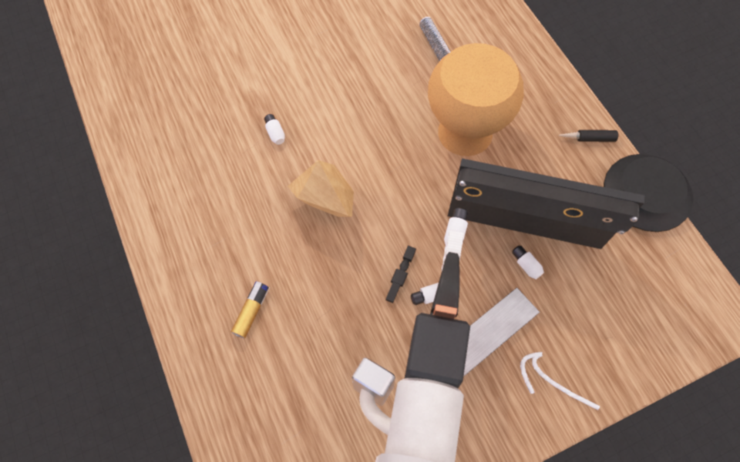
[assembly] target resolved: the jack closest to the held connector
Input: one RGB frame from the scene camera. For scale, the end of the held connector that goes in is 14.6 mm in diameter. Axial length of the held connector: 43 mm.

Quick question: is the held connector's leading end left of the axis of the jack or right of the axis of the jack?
Left

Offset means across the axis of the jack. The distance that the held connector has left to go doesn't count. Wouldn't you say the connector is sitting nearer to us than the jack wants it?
Yes

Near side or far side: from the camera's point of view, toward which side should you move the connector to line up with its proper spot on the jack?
Far side

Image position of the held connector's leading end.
(461, 209)

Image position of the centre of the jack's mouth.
(472, 191)

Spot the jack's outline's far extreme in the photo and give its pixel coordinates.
(472, 195)

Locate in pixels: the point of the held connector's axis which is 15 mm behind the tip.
(458, 222)

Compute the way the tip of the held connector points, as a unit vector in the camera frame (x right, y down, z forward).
[0.29, -0.90, 0.33]

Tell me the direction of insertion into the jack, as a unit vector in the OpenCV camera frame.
[0.24, -0.89, 0.38]

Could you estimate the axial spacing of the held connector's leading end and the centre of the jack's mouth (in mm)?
28

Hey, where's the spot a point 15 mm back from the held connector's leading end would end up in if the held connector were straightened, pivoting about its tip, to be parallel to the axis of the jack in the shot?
(459, 222)

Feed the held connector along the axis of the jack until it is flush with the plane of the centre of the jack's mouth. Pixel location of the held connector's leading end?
(466, 186)

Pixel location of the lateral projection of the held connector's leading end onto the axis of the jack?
(468, 215)
